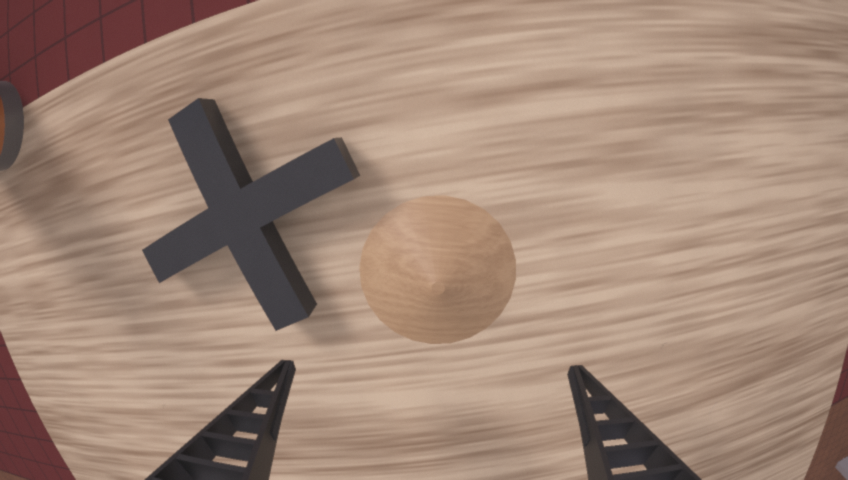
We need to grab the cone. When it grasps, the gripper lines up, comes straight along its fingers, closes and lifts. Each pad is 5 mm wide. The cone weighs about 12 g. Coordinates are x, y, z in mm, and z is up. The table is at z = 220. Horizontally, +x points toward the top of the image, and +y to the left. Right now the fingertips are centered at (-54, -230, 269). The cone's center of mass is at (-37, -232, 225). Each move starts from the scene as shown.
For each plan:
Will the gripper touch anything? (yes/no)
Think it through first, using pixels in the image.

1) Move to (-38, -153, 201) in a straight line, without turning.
Path of the gripper's tip: (431, 371) to (270, 260)
Height above the table: 49 mm to -19 mm
After 55 mm, a finger hits the cone at (444, 302).
Answer: yes

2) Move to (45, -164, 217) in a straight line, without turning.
Path of the gripper's tip: (431, 371) to (273, 78)
Height above the table: 49 mm to -3 mm
After 86 mm, a finger hits the cross-shaped block at (204, 166).
Answer: yes
